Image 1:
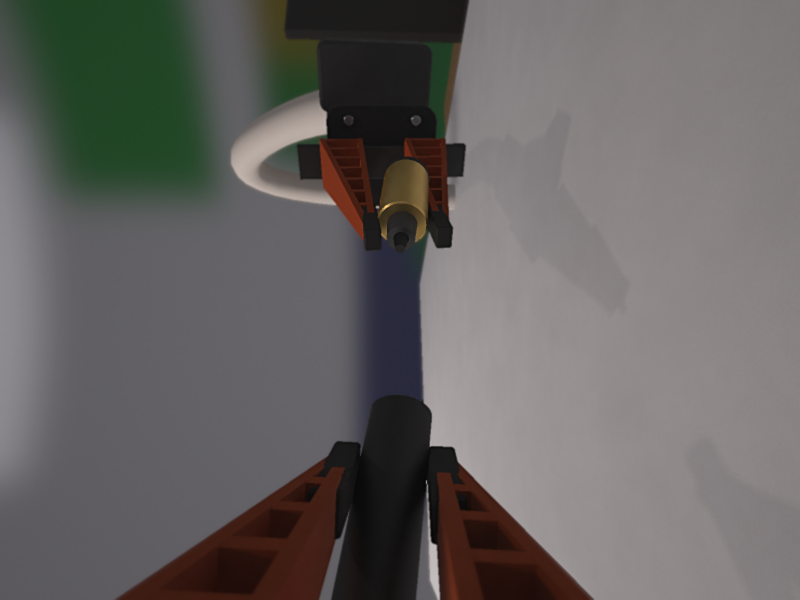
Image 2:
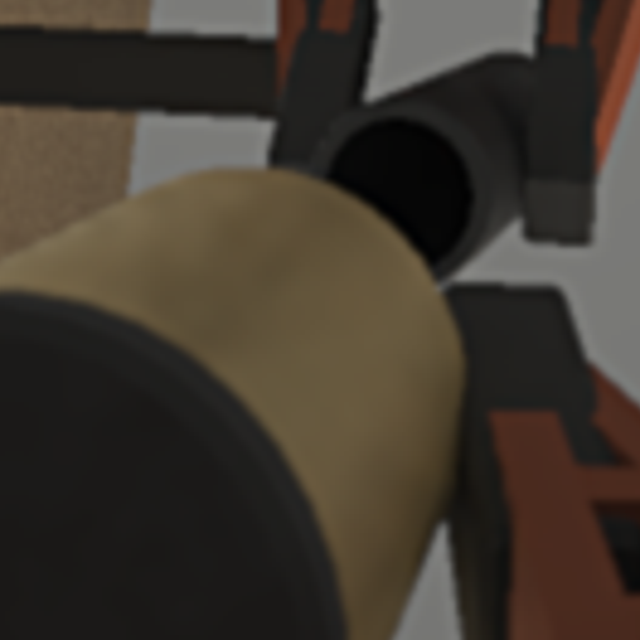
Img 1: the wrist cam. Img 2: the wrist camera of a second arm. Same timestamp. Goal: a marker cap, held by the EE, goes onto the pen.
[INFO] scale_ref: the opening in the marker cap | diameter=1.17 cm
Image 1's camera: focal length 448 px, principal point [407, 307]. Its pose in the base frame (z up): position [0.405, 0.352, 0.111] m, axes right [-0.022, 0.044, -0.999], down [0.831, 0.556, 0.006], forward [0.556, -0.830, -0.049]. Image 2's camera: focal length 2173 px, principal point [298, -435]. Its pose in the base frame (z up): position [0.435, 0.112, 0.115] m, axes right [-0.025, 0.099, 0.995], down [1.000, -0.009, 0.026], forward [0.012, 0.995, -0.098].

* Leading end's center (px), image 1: [401, 412]
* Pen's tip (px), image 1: [400, 248]
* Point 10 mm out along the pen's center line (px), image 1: [398, 267]
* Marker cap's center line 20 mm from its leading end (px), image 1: [389, 495]
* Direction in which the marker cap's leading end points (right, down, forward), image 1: [0.11, -0.67, 0.73]
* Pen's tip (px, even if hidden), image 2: [308, 328]
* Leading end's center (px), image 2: [398, 195]
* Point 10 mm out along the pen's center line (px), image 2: [341, 294]
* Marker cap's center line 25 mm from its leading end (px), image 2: [456, 158]
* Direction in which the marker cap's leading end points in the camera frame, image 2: [-0.25, -0.15, -0.96]
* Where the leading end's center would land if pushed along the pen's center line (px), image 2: [228, 355]
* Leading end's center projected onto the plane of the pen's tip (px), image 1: [411, 253]
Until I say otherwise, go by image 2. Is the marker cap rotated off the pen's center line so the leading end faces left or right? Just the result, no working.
Left
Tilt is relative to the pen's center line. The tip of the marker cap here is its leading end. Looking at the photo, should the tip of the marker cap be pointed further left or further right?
It should be pointed further right.
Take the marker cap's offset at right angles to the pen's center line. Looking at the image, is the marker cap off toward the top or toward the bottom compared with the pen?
It's off toward the bottom of the image.
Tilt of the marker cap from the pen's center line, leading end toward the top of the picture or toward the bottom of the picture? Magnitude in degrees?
0°
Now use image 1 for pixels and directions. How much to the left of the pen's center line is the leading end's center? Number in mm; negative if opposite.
-4
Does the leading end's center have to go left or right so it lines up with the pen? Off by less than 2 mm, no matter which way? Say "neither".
Left
